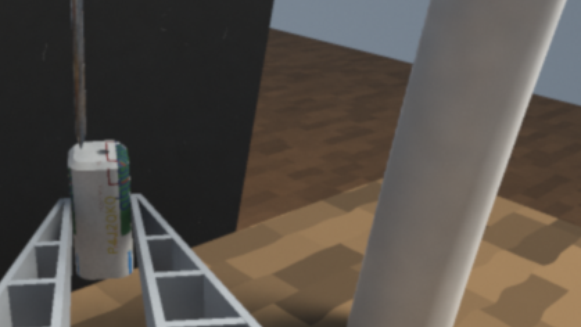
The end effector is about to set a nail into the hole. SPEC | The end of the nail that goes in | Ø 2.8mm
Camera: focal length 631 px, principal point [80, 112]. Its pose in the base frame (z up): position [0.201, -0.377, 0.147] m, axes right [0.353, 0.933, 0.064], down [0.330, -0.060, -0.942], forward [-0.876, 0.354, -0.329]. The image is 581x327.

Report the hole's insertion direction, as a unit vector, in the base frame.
[0.05, 0.12, -0.99]
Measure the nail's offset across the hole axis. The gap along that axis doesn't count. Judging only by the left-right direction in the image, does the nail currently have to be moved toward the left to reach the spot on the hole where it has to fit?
No
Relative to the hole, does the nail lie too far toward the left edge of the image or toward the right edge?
It lies too far toward the left edge.
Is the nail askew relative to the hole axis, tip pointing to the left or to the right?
Left
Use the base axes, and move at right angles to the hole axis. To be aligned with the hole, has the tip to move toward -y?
No
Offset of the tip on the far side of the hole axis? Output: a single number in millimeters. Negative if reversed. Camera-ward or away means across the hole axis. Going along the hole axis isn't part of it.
+1
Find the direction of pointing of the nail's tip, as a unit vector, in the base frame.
[0.04, 0.08, -1.00]
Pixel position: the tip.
[81, 148]
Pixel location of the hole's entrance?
[102, 152]
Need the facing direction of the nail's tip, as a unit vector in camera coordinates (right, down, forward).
[0.03, 0.95, 0.32]
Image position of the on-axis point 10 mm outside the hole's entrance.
[100, 115]
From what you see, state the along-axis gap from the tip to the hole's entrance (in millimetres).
1 mm
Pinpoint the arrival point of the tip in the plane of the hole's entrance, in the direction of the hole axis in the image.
[81, 152]
